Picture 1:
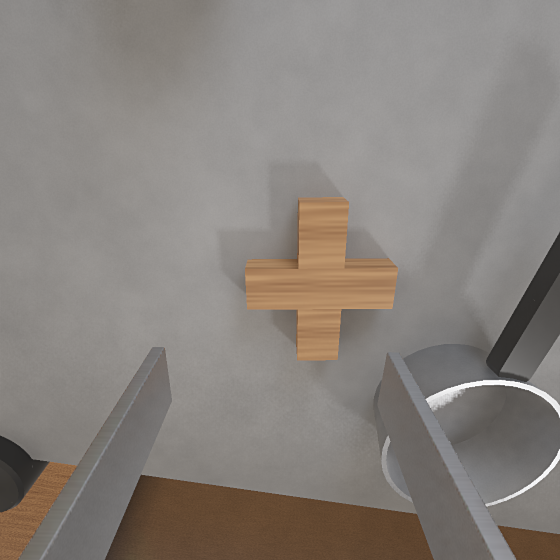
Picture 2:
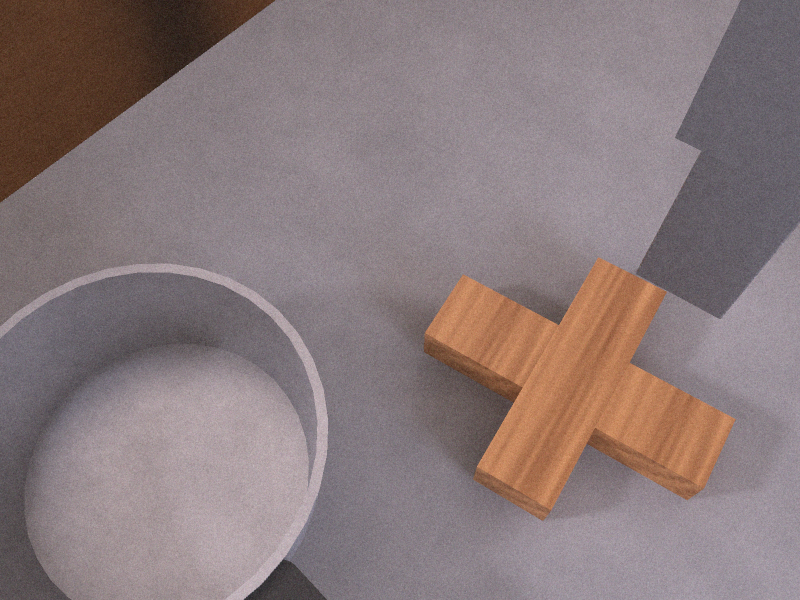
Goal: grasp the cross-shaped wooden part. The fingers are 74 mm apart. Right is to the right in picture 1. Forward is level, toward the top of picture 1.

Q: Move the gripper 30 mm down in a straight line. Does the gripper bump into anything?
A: No.
